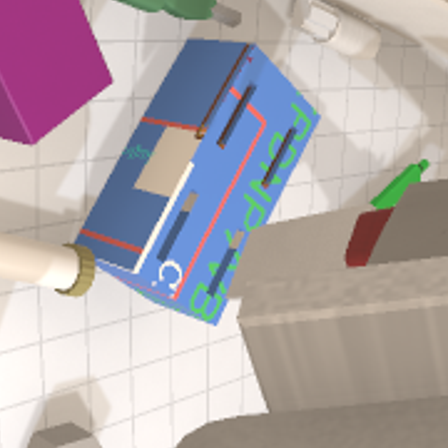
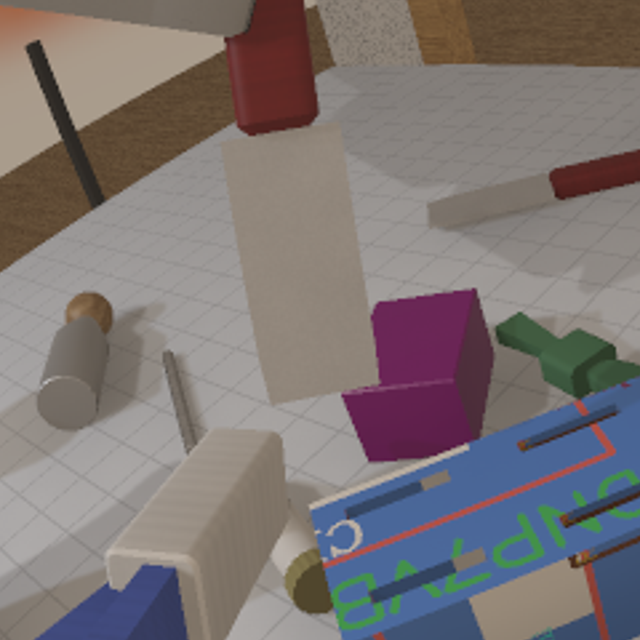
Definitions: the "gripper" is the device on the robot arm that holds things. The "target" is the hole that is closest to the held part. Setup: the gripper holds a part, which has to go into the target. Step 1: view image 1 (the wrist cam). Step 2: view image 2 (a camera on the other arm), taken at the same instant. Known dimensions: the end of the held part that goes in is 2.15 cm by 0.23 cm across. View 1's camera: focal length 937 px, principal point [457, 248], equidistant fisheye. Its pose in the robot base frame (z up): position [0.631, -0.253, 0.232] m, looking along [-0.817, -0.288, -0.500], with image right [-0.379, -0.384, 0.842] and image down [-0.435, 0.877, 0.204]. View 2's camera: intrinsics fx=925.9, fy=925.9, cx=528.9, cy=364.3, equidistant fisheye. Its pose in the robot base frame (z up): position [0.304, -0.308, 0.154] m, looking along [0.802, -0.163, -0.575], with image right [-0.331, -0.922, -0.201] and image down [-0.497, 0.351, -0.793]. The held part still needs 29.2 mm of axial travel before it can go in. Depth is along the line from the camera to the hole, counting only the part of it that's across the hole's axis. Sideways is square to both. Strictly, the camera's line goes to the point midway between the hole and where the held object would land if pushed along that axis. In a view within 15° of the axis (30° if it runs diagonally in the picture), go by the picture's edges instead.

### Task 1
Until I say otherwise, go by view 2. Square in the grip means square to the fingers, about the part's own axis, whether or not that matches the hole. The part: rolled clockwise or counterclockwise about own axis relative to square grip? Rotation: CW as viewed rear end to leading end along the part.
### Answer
Counterclockwise
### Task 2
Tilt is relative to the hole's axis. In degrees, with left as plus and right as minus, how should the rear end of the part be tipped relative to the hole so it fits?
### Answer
+11°
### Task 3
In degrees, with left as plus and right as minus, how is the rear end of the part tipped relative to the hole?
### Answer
-11°
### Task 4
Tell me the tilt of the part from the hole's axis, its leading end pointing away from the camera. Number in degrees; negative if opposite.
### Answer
-18
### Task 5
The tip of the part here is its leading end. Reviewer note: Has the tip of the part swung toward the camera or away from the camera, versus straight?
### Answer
The tip has swung 18° toward the camera.
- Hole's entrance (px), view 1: [177, 225]
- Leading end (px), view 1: [239, 264]
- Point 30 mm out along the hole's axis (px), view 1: [250, 246]
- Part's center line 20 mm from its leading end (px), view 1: [284, 257]
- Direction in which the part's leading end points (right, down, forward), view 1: [-0.74, 0.10, 0.67]
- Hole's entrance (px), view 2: [397, 494]
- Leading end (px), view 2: [325, 394]
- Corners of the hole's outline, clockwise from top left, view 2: [344, 509], [447, 469], [451, 480], [347, 520]
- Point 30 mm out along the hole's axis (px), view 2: [351, 379]
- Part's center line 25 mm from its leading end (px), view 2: [301, 262]
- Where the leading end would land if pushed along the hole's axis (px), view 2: [372, 504]
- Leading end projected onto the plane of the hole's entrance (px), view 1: [169, 242]
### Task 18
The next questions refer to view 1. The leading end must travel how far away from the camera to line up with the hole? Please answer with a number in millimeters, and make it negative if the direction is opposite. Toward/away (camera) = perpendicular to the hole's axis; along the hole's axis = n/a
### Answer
1.3
